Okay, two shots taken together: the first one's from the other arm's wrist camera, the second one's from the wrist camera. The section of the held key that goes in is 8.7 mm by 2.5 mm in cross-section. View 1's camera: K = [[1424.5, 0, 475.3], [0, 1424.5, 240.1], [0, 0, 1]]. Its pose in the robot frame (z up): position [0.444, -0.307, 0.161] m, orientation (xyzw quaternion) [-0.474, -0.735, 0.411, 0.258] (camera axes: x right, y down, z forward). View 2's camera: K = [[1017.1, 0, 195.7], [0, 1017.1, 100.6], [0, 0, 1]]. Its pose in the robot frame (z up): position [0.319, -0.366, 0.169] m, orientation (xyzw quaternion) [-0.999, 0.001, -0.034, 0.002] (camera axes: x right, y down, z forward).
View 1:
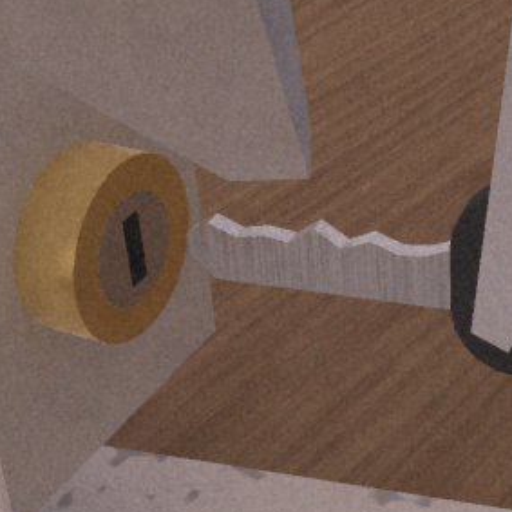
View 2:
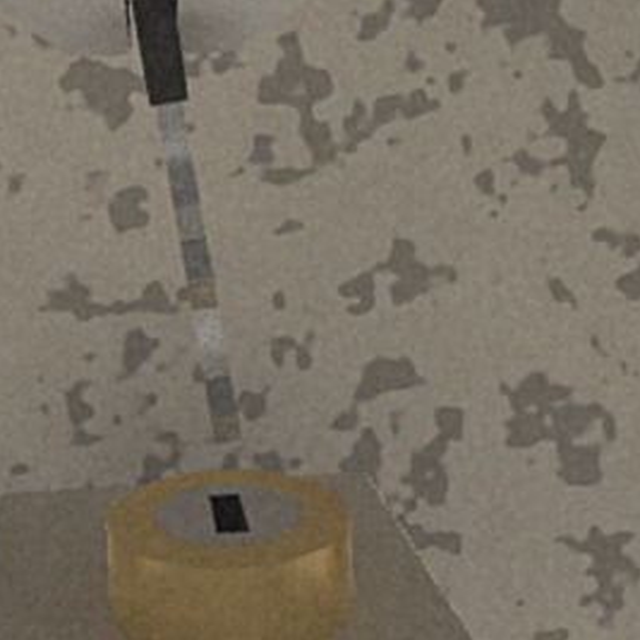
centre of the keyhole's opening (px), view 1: (134, 248)
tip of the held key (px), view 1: (192, 238)
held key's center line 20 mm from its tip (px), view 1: (352, 259)
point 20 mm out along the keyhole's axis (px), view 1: (279, 282)
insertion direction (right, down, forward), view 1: [-0.92, -0.20, 0.33]
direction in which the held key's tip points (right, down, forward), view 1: [-0.97, -0.12, 0.22]
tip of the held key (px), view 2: (227, 437)
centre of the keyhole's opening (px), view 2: (228, 513)
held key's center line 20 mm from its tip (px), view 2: (190, 229)
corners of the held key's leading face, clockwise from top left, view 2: (214, 435), (239, 430), (241, 439), (215, 444)
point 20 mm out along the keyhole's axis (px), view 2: (221, 308)
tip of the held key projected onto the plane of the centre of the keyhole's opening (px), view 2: (230, 527)
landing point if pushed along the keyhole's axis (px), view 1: (131, 224)

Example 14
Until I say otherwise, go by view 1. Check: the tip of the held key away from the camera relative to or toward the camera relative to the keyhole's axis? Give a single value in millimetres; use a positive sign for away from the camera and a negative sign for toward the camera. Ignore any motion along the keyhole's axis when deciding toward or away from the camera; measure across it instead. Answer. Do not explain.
-1.9

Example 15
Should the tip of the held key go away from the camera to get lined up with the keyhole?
yes

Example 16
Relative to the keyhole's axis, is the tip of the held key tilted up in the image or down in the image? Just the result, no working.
down

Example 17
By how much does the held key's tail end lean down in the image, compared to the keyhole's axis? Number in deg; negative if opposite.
-5

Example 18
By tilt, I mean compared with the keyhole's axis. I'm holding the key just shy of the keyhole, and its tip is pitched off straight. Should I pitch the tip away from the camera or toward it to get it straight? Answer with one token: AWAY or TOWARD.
AWAY

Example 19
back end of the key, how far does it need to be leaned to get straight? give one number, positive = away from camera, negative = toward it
-6°

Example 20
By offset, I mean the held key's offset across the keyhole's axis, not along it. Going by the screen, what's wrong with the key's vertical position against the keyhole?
It's high

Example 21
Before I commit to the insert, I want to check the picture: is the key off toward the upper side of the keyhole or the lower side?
It's off toward the upper side in the picture.
